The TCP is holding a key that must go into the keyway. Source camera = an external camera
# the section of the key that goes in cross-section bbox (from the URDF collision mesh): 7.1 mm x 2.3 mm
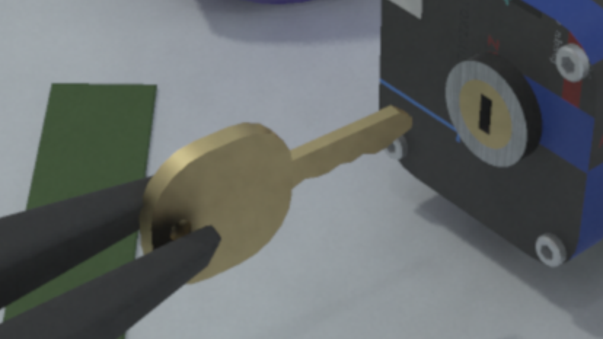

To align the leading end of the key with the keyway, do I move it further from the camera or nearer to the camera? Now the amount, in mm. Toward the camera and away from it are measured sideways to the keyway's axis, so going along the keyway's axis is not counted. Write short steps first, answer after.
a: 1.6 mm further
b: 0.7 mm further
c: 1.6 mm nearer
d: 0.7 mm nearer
Tip at (407, 119), keyway at (485, 114)
Gap along the axis ≈ 14.0 mm
Pushed straight in, it lands at (465, 88)
Its miss has a component of 5.5 px further from the camera
Scale that way ≈ 3.4 px/mm
Offset = 5.5 / 3.4 = 1.6 mm
=> c

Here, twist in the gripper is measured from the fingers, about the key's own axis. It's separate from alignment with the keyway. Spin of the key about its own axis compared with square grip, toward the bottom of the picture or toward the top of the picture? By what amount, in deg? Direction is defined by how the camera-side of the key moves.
Up, 24°

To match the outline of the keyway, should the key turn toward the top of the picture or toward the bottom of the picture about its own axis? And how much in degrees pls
Up, 3°

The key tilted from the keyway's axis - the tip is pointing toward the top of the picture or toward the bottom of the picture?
Down

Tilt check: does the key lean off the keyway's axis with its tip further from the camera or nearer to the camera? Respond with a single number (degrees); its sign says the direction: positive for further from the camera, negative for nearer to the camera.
-3

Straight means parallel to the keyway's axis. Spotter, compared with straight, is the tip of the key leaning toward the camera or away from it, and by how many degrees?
Toward the camera, 3°

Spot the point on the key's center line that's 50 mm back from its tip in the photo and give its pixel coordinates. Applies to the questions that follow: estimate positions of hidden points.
(160, 230)

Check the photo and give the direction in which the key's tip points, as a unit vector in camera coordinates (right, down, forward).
[0.76, -0.41, 0.50]

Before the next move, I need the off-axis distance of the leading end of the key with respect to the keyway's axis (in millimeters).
5.8 mm
